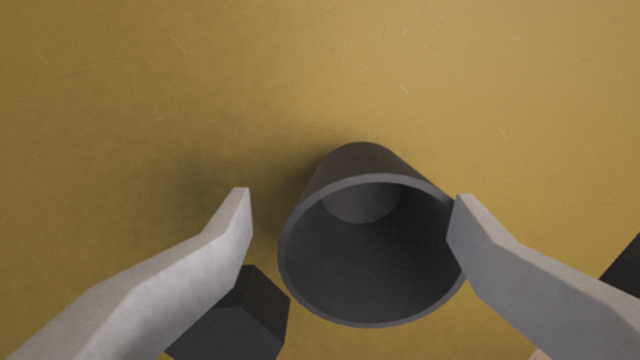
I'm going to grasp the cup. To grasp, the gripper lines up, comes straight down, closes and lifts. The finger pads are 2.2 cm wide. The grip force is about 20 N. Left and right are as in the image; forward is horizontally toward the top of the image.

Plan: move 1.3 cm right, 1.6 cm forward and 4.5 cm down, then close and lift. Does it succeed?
No.
